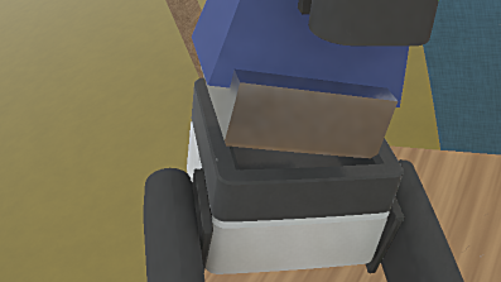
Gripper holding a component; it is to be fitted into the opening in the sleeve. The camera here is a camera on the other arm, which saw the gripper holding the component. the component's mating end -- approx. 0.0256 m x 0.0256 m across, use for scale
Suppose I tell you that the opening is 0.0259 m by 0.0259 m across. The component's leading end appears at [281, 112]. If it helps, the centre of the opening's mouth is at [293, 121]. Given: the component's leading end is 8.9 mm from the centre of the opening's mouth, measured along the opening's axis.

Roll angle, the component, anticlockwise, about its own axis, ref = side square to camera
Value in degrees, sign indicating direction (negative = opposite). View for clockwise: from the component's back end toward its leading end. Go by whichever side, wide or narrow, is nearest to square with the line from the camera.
23.0
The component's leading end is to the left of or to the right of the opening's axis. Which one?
left
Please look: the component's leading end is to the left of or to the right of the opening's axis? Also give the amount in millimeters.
left, 2 mm
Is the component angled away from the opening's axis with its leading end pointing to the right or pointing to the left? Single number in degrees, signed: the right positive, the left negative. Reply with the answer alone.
-6.2
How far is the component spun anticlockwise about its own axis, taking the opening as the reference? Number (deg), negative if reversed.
0.0
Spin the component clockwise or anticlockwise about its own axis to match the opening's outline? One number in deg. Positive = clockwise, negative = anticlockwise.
0.0
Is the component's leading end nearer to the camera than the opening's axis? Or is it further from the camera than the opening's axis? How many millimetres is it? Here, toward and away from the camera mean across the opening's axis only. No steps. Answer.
nearer, 11 mm
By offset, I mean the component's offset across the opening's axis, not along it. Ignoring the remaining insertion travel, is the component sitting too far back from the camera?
No.
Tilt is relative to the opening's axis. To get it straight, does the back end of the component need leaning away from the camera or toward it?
Toward the camera
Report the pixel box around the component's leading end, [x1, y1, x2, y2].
[202, 71, 370, 158]
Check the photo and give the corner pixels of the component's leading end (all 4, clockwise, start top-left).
[202, 71], [324, 86], [370, 158], [226, 145]
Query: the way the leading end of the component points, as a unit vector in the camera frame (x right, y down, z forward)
[-0.14, 0.89, 0.44]
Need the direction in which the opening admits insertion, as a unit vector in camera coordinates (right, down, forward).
[0.00, 0.87, 0.49]
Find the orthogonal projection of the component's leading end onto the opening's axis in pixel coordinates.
[300, 82]
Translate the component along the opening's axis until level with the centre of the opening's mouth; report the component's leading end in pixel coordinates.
[274, 154]
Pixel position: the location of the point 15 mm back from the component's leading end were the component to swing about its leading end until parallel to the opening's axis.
[294, 32]
